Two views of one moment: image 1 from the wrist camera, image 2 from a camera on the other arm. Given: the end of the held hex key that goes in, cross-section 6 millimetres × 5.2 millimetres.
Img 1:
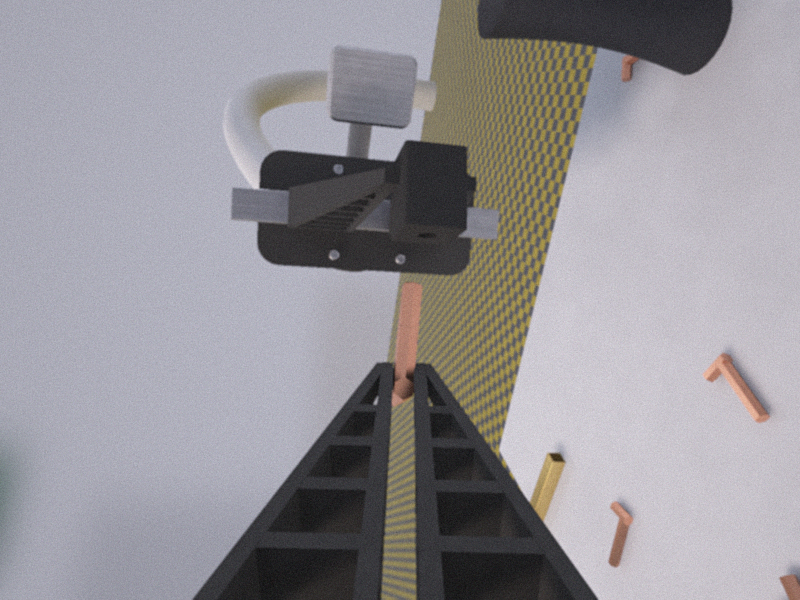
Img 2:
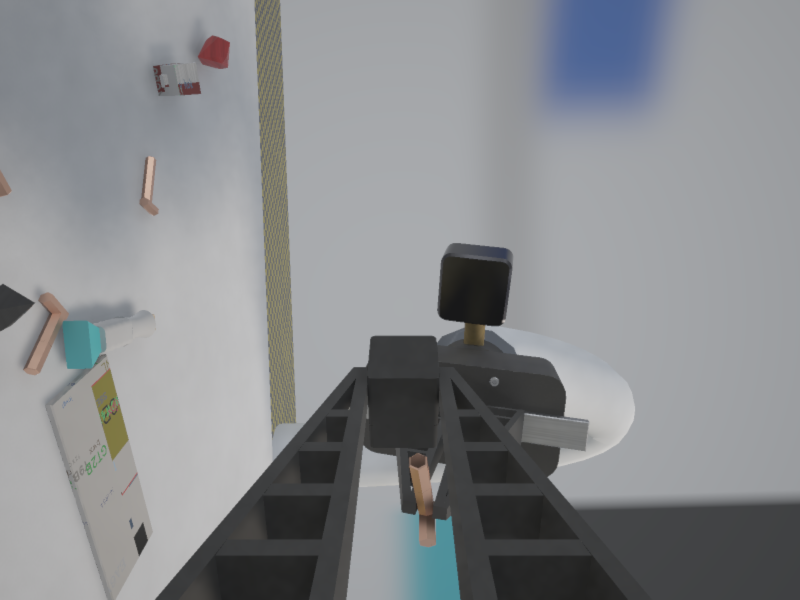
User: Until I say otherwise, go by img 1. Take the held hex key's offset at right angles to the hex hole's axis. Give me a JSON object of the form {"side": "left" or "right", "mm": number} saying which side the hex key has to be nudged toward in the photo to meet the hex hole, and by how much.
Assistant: {"side": "right", "mm": 4.2}

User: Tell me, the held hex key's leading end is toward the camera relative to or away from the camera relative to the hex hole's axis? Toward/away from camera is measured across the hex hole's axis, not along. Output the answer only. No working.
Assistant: Toward

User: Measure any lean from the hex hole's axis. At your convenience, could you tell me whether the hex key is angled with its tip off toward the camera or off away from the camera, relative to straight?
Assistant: Away

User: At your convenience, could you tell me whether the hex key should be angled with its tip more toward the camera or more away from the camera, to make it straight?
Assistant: Toward
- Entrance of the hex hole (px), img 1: [427, 235]
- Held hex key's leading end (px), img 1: [412, 285]
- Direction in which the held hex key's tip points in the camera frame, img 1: [0.10, -0.94, 0.32]
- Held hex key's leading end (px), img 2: [417, 460]
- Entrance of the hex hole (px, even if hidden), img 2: [403, 424]
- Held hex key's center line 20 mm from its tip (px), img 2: [424, 496]
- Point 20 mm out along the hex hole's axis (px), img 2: [403, 473]
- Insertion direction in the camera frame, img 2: [0.00, -0.86, -0.51]
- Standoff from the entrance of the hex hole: 14.7 mm
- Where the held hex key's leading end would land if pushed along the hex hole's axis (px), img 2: [418, 423]
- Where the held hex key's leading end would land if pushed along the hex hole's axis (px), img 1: [413, 234]
